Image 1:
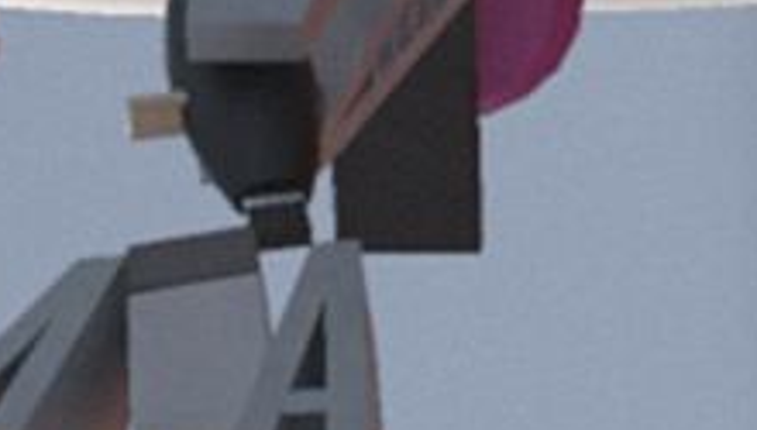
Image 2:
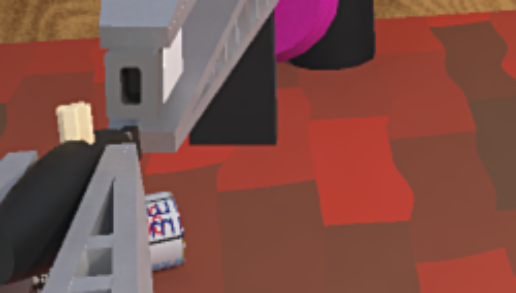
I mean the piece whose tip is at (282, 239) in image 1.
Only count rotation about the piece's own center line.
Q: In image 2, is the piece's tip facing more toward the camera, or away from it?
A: Away
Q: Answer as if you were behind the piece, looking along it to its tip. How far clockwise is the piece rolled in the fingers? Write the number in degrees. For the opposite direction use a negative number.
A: 0
